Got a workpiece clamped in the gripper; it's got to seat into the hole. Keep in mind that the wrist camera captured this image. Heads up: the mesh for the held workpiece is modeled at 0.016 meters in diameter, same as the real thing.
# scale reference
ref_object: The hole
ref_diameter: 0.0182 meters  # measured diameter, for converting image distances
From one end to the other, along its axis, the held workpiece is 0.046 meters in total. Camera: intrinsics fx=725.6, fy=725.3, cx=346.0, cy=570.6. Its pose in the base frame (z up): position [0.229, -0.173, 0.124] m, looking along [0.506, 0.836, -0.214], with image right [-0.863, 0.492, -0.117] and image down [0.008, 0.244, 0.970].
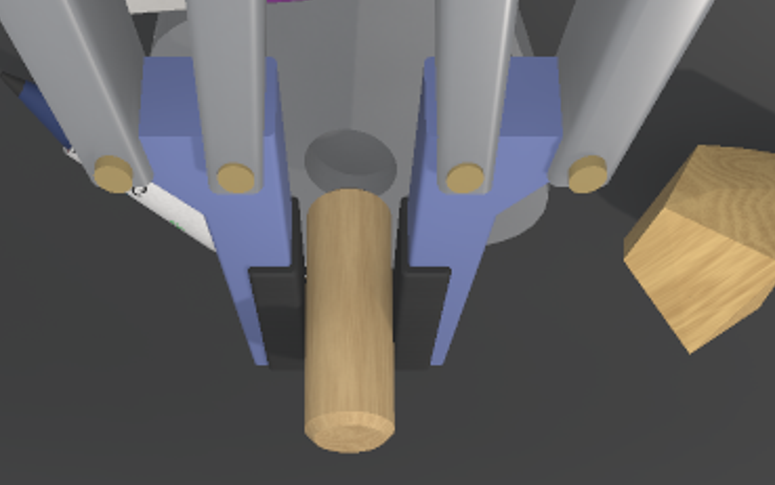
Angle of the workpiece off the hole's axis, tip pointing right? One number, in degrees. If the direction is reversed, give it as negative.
-7

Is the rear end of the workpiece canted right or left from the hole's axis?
right

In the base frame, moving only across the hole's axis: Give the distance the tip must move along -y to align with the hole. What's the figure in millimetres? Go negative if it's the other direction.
-1

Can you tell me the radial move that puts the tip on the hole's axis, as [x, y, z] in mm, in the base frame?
[1.8, 1.1, 0.0]

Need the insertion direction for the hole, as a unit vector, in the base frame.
[0.00, 0.00, -1.00]

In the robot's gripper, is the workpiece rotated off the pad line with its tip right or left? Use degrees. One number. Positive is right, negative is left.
0

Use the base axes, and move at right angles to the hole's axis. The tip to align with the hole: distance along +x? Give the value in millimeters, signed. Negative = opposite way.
2

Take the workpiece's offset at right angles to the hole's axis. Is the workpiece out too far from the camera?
No
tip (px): (349, 211)
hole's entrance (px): (350, 167)
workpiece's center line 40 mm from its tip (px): (349, 407)
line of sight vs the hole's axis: 49°
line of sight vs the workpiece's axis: 52°
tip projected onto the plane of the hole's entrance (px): (355, 160)
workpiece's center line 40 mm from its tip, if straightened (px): (323, 405)
